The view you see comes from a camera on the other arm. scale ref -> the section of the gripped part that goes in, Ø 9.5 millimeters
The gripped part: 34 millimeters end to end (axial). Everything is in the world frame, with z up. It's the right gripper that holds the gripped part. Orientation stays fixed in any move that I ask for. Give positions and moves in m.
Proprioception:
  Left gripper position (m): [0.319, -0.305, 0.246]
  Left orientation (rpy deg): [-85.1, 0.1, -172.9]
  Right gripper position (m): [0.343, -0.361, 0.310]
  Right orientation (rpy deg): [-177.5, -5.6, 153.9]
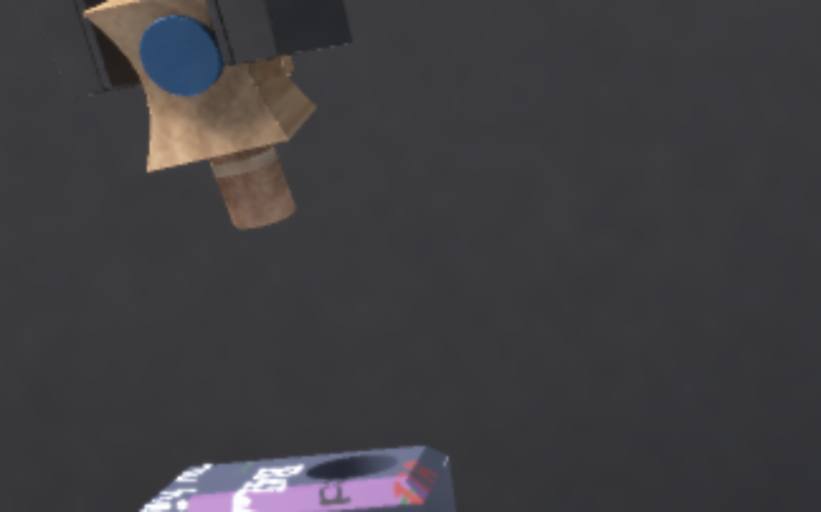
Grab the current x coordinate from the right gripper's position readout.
0.343
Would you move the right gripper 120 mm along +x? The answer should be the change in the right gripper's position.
[0.120, 0.000, 0.000]
